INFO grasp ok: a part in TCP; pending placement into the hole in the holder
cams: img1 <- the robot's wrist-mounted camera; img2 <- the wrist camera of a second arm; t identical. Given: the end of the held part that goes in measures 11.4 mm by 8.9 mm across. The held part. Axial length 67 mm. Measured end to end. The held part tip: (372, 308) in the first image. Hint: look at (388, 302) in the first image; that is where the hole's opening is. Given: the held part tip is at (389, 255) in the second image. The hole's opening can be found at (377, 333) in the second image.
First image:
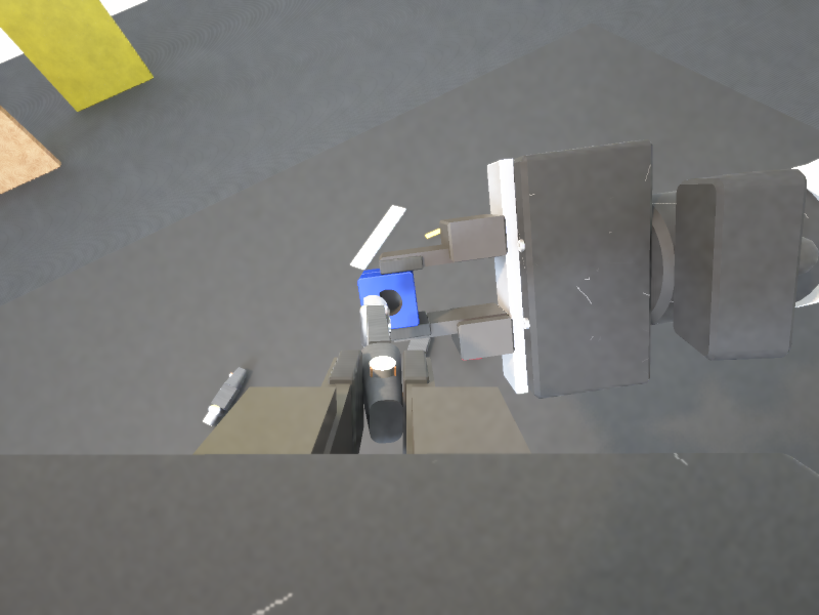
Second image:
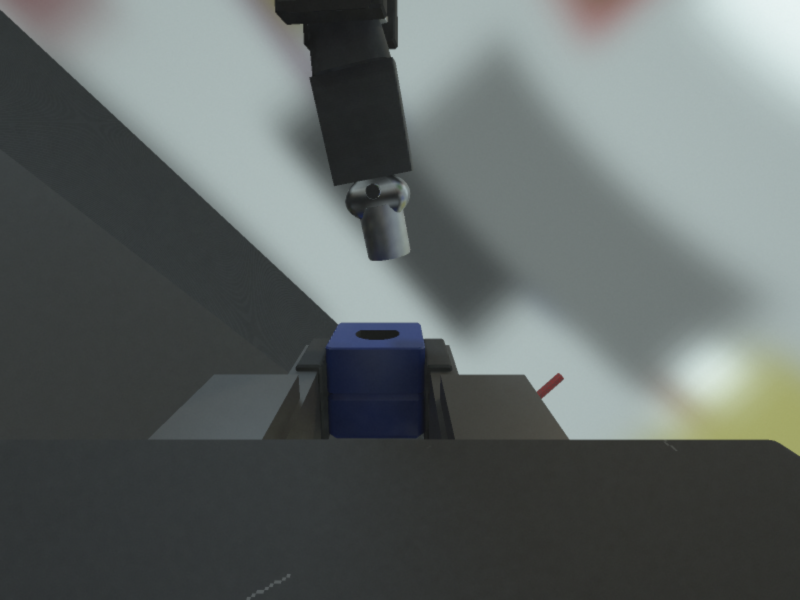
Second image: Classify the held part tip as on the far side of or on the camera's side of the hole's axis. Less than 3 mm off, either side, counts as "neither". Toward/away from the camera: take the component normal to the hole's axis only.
Far side
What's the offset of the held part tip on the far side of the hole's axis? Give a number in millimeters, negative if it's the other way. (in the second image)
4.8
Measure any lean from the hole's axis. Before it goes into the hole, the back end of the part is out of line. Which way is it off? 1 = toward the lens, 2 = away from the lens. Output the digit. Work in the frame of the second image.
1
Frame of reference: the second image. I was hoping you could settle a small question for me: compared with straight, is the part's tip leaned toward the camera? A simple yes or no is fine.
No
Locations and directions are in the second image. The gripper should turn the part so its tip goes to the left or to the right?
So the tip goes to the left.
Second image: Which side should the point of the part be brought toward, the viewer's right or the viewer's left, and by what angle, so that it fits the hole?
The viewer's left, 11°
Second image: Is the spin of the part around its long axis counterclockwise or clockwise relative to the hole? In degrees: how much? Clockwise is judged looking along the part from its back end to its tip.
8° clockwise
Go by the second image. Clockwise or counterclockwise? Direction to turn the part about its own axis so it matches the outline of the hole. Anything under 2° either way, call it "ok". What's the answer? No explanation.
Counterclockwise
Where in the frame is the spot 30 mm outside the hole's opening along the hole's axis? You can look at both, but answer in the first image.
(385, 321)
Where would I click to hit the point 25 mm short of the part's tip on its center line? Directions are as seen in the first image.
(376, 339)
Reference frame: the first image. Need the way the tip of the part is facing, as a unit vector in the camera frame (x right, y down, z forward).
[-0.13, -0.41, 0.91]
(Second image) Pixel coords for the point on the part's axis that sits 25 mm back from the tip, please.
(370, 157)
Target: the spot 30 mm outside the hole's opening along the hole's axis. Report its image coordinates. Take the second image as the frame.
(376, 217)
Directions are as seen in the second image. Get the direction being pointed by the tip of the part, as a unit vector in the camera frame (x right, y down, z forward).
[0.19, 0.94, 0.30]
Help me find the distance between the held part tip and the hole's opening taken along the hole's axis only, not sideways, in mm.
20.1
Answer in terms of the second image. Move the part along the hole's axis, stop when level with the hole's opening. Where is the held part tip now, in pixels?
(390, 328)
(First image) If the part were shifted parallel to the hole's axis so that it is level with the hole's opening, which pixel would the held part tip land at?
(376, 297)
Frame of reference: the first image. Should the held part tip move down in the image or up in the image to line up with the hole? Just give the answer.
Down
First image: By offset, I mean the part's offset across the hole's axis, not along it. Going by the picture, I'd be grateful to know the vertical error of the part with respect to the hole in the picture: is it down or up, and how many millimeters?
Up, 2.5 mm
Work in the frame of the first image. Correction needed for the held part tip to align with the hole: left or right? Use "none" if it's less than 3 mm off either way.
Right
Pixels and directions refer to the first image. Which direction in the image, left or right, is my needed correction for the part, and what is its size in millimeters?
Right, 5.3 mm
